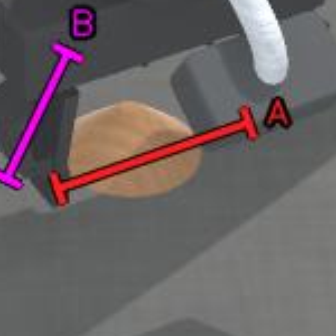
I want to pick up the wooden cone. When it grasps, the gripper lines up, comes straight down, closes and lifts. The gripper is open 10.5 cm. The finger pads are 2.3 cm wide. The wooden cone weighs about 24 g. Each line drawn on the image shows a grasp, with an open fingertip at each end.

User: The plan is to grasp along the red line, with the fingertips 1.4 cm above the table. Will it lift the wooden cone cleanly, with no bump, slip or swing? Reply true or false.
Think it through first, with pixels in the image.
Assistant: Open fingertips: (58, 188) and (248, 122)
Way in: clear.
The fingers overlap it by 0.6 cm from their tips.
They meet a corner or a slope.
That's too steep for friction to hold.
Answer: false
